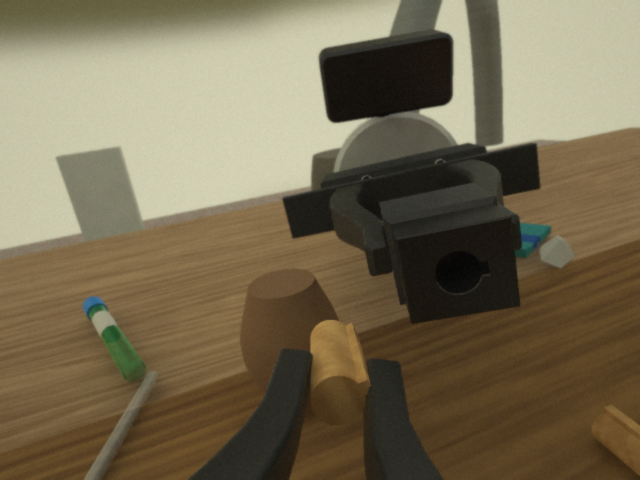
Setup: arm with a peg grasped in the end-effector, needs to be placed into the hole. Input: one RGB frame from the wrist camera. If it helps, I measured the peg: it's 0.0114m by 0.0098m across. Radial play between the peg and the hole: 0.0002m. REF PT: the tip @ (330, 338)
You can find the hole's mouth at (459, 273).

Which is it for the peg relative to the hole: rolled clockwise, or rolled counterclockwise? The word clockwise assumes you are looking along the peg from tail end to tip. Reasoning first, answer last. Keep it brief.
Across its tip, its midline runs from (309, 349) to (351, 328)
Matched to the hole, that would run from (307, 344) to (353, 333)
So it's rolled about 14° counterclockwise
So: Counterclockwise
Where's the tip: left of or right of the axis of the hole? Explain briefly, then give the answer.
Tip at (330, 338), hole at (459, 273)
Gap along the axis ≈ 1.7 mm
Pushed straight in, it lands at (330, 335)
Its miss has a component of 137.3 px left
Scale that way ≈ 4.24 px/mm
Offset = 137.3 / 4.24 = 32.4 mm
So: Left
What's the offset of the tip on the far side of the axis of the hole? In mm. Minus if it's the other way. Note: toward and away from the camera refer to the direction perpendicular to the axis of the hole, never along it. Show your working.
Tip at (330, 338), hole at (459, 273)
Gap along the axis ≈ 1.7 mm
Pushed straight in, it lands at (330, 335)
Its miss has a component of 40.6 px away from the camera
Scale that way ≈ 3.82 px/mm
Offset = 40.6 / 3.82 = 10.6 mm
So: 10.6
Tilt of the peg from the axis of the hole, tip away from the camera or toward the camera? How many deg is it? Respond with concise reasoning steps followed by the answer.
Tip at (330, 338)
20 mm back along its center line: (335, 381)
If it were straight, that would be at (324, 392)
The difference has a component of 7.9 px toward the camera
At about 4.43 px/mm, that's 7.9 / 4.43 = 1.8 mm
Its tail end leans asin(1.8 / 20) = 5° that way, so its tip points away from the camera
So: Away, 5 degrees
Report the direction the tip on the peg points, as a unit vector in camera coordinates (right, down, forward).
[-0.03, -0.18, 0.98]
